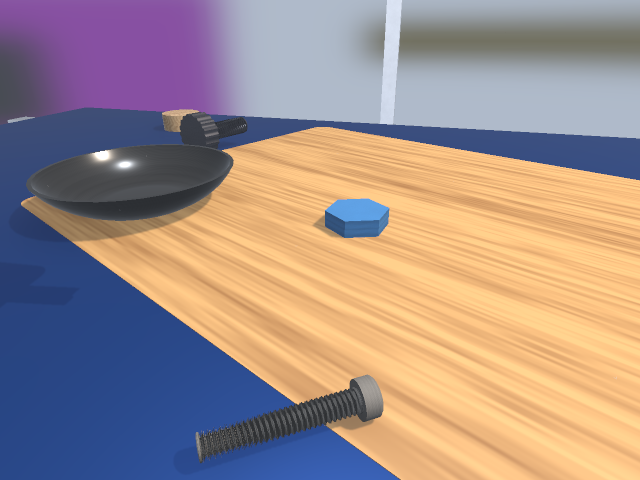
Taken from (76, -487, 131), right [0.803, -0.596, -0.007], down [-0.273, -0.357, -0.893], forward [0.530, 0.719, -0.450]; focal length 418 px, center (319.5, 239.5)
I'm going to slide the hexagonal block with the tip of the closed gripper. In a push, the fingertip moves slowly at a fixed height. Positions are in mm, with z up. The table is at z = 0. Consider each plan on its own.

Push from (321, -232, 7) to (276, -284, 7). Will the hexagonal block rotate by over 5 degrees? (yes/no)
yes

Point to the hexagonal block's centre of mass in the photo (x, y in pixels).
(357, 217)

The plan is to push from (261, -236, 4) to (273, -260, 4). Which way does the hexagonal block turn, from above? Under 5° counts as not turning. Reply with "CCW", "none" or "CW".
CW

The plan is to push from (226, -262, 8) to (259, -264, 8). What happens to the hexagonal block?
It slides, and turns clockwise by about 20° (seen from above).

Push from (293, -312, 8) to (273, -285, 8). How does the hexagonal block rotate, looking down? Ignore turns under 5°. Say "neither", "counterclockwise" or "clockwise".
neither

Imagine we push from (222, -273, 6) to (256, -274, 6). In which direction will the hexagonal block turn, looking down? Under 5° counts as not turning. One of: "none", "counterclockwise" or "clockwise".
none

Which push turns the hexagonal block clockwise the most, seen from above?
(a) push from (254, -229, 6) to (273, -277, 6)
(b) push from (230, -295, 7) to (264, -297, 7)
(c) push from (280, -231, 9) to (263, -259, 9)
(a)

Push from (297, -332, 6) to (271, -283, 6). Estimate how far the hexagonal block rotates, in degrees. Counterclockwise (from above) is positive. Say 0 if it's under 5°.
0
